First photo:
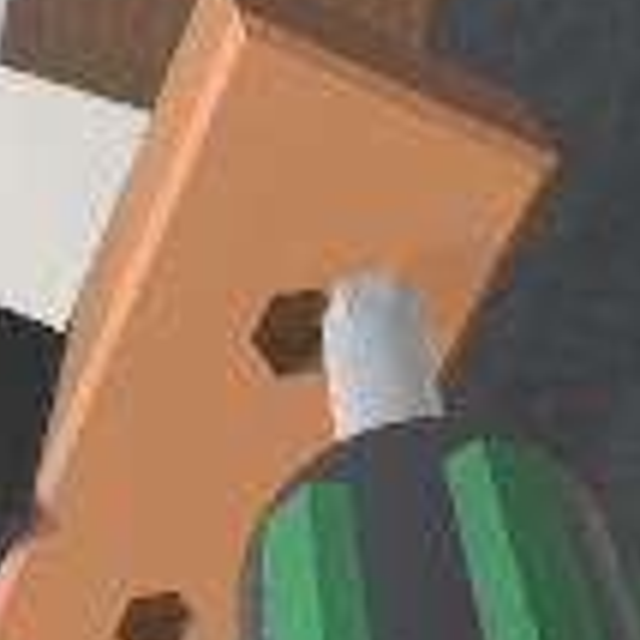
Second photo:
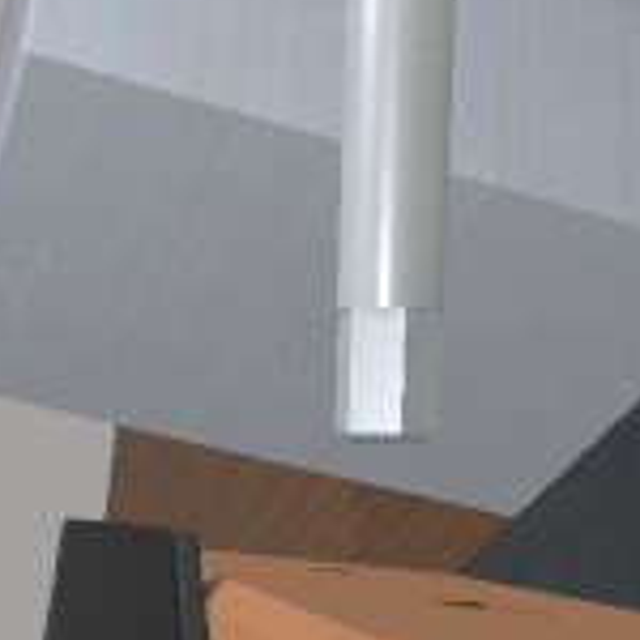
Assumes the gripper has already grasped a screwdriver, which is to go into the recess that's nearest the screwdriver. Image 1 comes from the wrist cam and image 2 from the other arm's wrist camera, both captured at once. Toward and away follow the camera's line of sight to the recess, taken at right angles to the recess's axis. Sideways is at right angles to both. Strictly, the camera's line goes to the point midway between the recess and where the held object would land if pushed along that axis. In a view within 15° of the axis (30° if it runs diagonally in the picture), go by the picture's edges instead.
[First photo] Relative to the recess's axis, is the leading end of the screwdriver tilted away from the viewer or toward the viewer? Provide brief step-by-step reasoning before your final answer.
Leading end at [369, 315]
50 mm back along its center line: [414, 555]
If it were straight, that would be at [467, 580]
The difference has a component of 40.6 px toward the viewer
At about 13.18 px/mm, that's 40.6 / 13.18 = 3.1 mm
Its back end leans asin(3.1 / 50) = 4° that way, so its leading end points away from the viewer
Answer: away
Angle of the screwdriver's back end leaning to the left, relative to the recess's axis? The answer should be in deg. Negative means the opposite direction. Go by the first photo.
3
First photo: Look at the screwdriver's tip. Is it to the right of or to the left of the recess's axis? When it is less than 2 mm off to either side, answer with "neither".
right
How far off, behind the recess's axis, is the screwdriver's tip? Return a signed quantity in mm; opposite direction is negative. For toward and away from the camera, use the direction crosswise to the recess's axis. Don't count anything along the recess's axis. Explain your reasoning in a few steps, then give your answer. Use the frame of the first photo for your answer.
The first photo: leading end at [369, 315], recess at [299, 334]
The second photo: leading end at [385, 440], recess at [365, 574]
Let g be the gap along the axis, d the offset away from the first photo's camera, and s the offset to the right in the first photo
s ≈ 6.3 mm
In the first photo it looks 0.5 mm out along the axis: 0.37 g + 0.93 d - 0.04 s = 0.5
In the second photo it looks 10.8 mm out along the axis: 1.0 g - 0.02 d + 0.03 s = 10.8
Solving: g = 10.5 mm, d = -3.4 mm
Answer: -3.4
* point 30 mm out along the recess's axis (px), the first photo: [340, 470]
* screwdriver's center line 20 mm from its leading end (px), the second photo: [394, 182]
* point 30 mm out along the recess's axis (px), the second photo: [413, 170]
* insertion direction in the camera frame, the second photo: [-0.10, 0.99, 0.12]
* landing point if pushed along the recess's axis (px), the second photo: [369, 571]
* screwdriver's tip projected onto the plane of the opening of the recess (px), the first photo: [353, 273]
